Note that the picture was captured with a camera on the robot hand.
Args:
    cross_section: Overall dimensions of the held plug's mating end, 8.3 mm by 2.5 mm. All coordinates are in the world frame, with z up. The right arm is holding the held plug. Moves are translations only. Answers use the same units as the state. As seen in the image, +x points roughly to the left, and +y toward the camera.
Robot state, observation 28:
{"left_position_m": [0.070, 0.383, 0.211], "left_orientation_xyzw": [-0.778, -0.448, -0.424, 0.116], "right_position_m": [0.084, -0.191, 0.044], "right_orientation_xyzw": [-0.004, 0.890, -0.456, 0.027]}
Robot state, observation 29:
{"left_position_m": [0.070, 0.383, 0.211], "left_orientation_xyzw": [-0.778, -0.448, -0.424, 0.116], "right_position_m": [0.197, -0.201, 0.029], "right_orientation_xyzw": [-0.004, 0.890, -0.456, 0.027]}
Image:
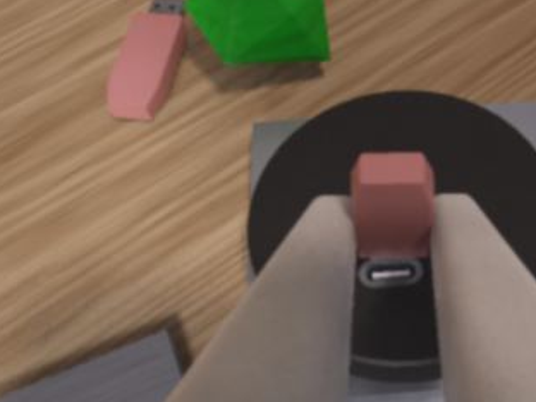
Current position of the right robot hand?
[0.197, -0.201, 0.029]
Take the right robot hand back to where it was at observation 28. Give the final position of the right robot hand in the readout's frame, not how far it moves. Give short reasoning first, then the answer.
Now at [0.197, -0.201, 0.029]
Move by [-0.113, 0.010, 0.015]
x: 0.197 - 0.113 = 0.084
y: -0.201 + 0.010 = -0.191
z: 0.029 + 0.015 = 0.044
Answer: [0.084, -0.191, 0.044]
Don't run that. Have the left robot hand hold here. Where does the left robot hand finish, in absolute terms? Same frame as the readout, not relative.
[0.070, 0.383, 0.211]
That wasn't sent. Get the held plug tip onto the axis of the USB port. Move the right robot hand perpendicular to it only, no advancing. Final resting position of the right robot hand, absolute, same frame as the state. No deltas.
[0.198, -0.200, 0.029]
